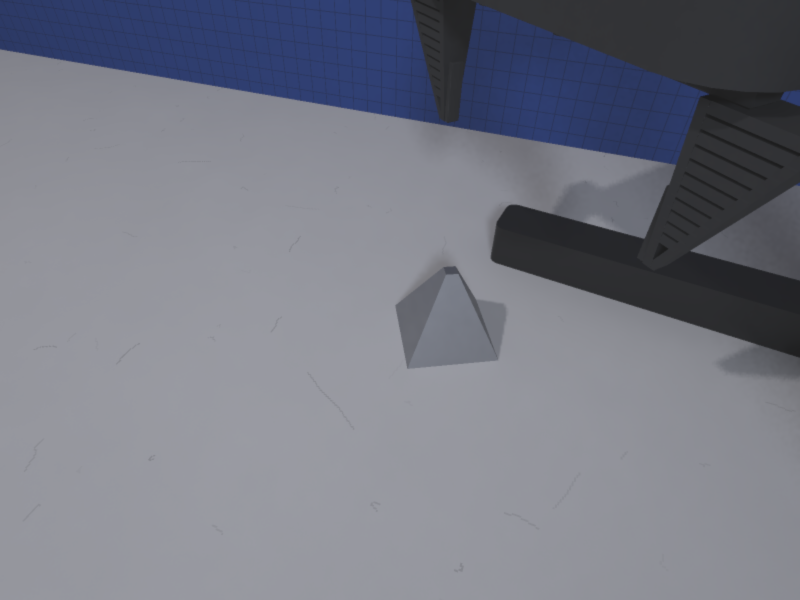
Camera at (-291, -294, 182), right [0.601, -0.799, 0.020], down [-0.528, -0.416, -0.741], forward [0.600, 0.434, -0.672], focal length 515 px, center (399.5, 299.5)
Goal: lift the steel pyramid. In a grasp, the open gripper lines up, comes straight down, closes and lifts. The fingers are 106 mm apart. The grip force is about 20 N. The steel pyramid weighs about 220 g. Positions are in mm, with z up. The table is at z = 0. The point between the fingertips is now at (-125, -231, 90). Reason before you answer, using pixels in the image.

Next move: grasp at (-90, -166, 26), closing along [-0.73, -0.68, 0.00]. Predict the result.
Open fingertips: (416, 172) and (445, 283)
Their height above the table: 26 mm
Way in: a finger hits the steel pyramid at (454, 266).
Answer: A finger hits the steel pyramid on the way in.
